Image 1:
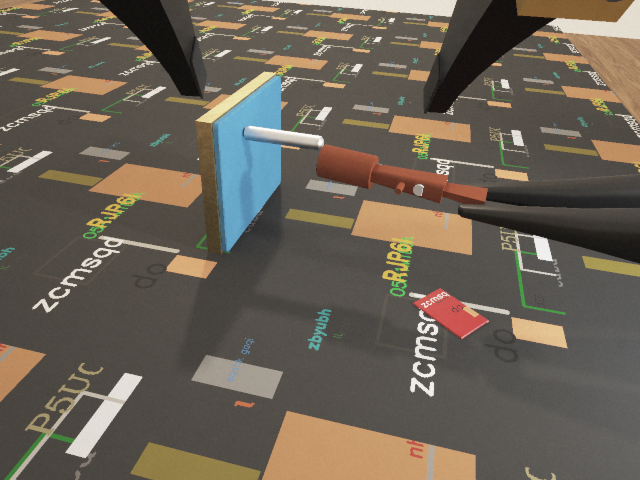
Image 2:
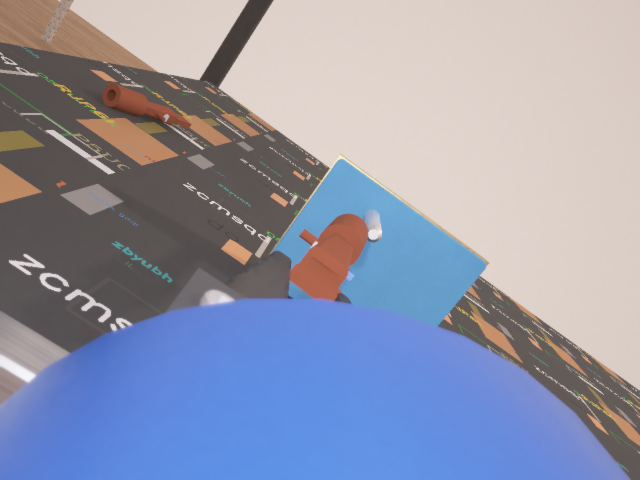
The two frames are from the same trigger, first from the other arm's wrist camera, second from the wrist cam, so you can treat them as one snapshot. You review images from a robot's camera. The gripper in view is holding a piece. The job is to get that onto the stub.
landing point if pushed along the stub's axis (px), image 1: (318, 159)
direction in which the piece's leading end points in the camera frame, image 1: [-0.93, -0.26, 0.25]
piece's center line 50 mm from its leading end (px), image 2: (326, 264)
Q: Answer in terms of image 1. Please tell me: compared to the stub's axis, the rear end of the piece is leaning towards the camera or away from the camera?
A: towards
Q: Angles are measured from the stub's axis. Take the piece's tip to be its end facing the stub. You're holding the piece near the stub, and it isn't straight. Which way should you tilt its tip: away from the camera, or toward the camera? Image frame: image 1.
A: toward
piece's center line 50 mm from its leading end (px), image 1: (430, 186)
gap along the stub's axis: 1.8 mm
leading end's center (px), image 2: (348, 233)
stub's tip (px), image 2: (373, 234)
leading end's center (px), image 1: (321, 160)
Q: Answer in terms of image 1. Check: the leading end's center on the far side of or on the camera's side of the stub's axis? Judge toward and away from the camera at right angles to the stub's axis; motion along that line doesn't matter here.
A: camera's side
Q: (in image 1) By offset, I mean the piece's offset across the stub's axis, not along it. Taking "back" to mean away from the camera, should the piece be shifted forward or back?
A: back
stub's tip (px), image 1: (323, 143)
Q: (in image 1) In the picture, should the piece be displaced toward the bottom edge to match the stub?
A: No
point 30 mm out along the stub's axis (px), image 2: (375, 253)
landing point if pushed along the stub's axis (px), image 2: (348, 232)
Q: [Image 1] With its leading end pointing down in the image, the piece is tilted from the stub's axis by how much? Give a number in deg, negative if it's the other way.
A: -4.3
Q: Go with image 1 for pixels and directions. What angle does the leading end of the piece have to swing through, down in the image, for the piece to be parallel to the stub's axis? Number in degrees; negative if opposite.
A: 4.3
